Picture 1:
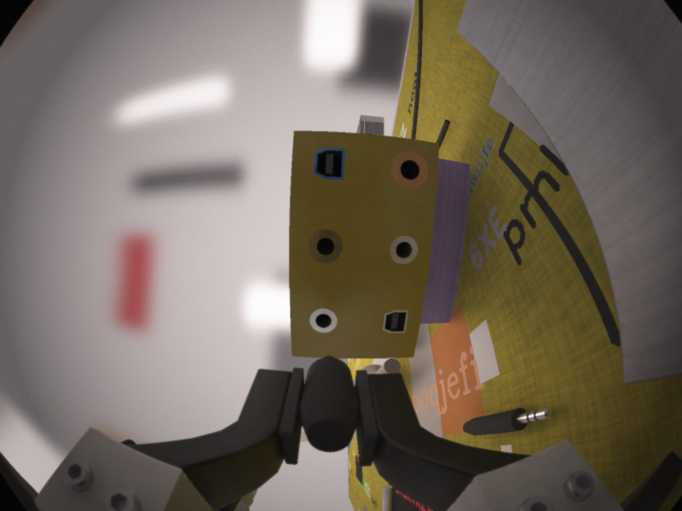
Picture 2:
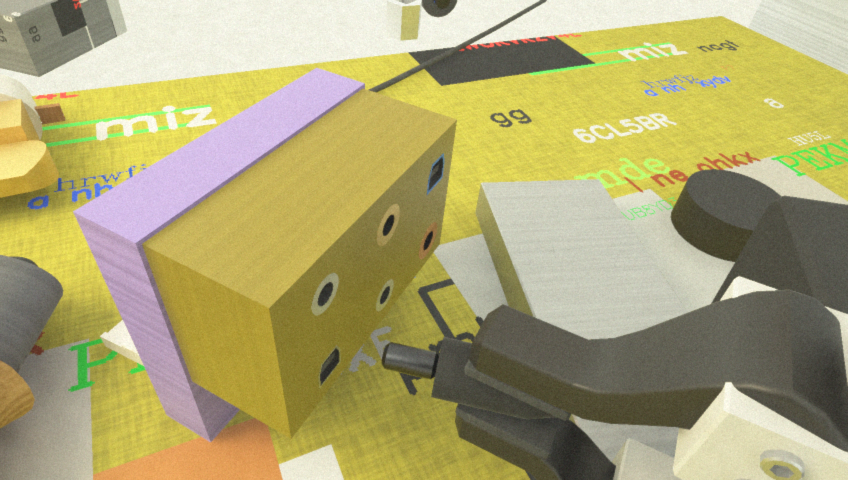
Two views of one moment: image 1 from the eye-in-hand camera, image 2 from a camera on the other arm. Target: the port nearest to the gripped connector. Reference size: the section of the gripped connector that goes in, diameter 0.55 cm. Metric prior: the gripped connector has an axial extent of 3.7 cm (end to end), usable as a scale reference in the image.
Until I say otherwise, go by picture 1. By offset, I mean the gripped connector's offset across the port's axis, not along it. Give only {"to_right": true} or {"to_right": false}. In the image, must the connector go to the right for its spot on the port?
{"to_right": false}

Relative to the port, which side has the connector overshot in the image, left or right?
Right

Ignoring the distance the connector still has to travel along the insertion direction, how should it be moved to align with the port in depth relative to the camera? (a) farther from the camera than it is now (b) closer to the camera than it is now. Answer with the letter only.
b

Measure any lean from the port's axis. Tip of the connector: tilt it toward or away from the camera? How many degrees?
Toward, 16°
